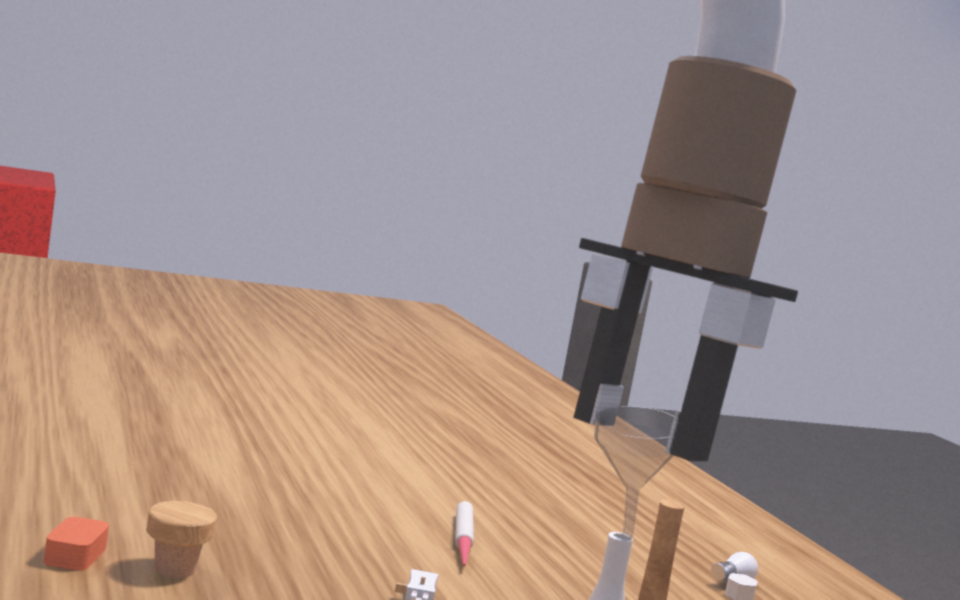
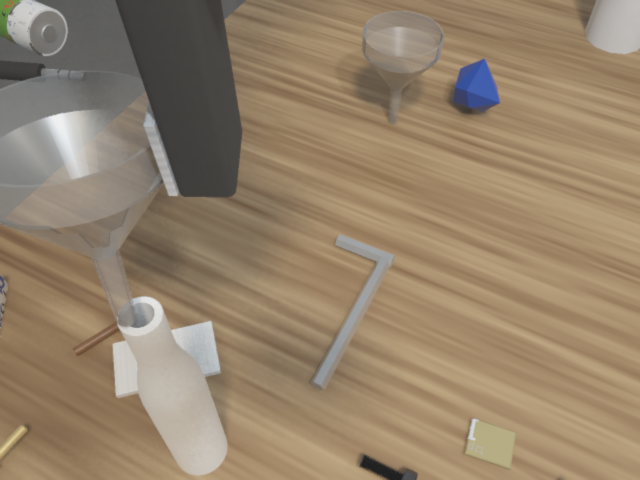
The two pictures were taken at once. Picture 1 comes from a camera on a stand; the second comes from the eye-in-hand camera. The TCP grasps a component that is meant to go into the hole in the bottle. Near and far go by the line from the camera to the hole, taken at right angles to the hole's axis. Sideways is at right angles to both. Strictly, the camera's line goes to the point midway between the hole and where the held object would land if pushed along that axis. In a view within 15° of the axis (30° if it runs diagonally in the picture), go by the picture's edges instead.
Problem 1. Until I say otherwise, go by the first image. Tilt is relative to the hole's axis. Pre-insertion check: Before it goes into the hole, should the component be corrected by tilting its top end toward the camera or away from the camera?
Its top end should be tilted 8° away from the camera.
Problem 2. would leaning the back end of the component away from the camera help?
yes
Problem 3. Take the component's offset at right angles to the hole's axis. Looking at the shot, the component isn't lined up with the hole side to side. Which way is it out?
Right
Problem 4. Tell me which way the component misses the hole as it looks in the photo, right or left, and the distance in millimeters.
Right, 3.5 millimeters
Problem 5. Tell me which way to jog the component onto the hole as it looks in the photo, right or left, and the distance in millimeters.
Left, 3.5 millimeters
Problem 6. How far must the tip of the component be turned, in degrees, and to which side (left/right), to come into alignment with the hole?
5 degrees, left
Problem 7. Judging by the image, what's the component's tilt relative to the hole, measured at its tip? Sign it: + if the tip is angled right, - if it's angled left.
5°
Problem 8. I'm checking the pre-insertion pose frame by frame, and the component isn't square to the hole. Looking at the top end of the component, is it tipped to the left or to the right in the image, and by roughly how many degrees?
To the left, about 5°
